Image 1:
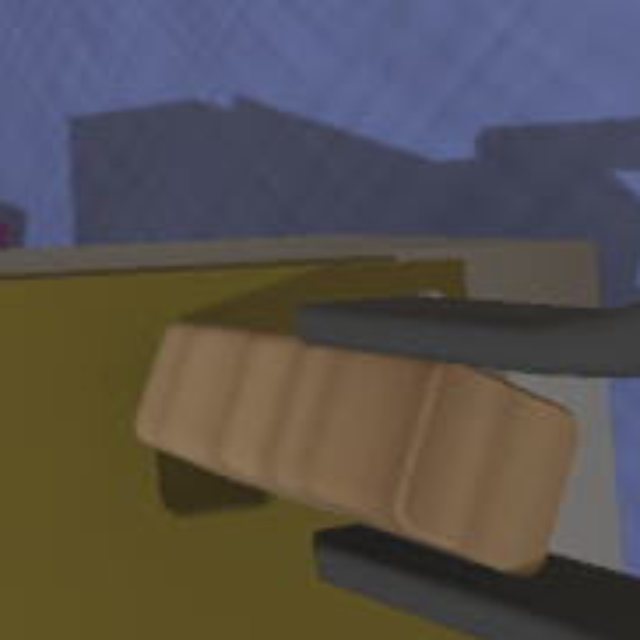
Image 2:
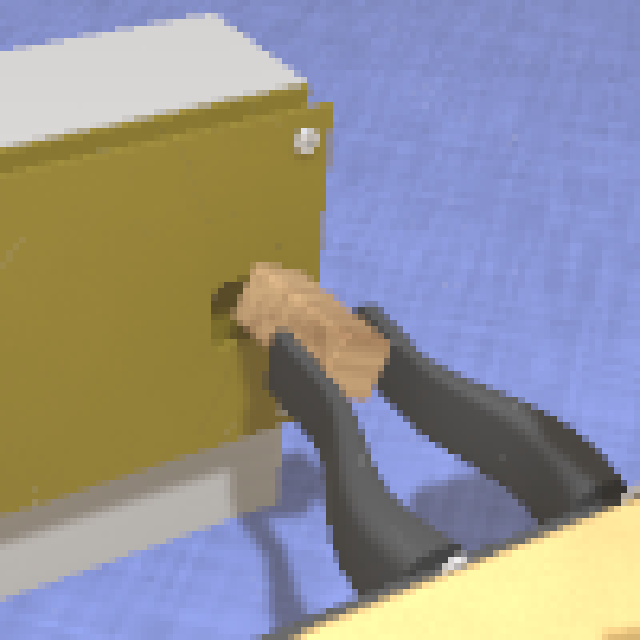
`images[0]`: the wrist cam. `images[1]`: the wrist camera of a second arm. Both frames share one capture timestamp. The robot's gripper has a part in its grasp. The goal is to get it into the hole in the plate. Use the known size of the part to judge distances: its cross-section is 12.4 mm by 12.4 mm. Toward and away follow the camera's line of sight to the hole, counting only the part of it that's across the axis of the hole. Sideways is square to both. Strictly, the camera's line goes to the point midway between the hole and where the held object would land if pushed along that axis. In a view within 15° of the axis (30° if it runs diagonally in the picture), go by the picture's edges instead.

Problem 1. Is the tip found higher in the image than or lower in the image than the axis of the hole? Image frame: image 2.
higher

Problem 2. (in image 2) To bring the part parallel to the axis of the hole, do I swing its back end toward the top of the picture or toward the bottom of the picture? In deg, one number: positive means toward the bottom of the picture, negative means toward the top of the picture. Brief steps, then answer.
Tip at (267, 295)
20 mm back along its center line: (326, 344)
If it were straight, that would be at (324, 350)
The difference has a component of 4.8 px toward the top of the picture
At about 5.62 px/mm, that's 4.8 / 5.62 = 0.9 mm
Its back end leans asin(0.9 / 20) = 3° that way, so its tip points toward the bottom of the picture
=> 3

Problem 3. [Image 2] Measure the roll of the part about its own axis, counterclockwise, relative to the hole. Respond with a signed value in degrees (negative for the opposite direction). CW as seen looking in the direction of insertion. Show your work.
Across its tip, its midline runs from (255, 324) to (280, 266)
Matched to the hole, that would run from (267, 323) to (268, 266)
So it's rolled about 25° clockwise
=> -25

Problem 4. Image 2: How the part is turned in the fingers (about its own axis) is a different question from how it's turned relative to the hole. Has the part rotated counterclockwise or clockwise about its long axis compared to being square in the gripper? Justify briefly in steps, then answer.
Across its tip, its midline runs from (255, 324) to (280, 266)
Square in the fingers, that would run from (267, 323) to (268, 266)
So it's rolled about 25° clockwise
=> clockwise

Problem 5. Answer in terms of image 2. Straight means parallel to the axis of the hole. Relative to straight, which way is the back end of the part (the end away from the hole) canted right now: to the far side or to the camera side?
Camera side

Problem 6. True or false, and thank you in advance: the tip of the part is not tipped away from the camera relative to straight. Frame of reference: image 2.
False
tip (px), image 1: (202, 398)
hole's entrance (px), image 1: (221, 437)
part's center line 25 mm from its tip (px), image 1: (436, 455)
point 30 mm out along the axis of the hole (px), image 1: (542, 529)
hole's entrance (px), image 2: (245, 310)
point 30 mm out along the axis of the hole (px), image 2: (331, 395)
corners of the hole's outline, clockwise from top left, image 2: (214, 287), (278, 270), (274, 331), (212, 350)
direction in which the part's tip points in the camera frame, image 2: [-0.51, -0.49, 0.70]
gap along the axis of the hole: 1.0 mm
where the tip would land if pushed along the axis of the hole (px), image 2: (265, 293)
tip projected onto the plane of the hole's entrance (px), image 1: (195, 396)
